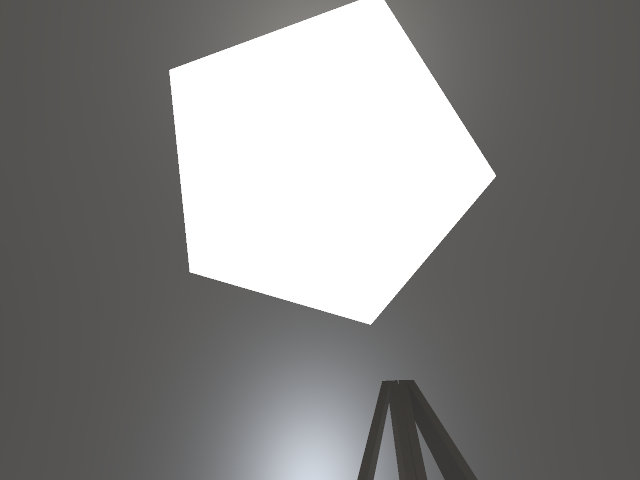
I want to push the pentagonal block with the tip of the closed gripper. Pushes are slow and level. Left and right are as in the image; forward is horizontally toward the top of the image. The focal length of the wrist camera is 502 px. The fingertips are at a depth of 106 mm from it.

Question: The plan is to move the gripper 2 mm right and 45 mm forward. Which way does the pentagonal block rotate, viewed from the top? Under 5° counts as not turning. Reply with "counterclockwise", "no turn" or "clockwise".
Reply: counterclockwise

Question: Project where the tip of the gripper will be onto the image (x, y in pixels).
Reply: (421, 178)

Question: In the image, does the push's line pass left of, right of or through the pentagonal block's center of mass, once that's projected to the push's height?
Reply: Right of it
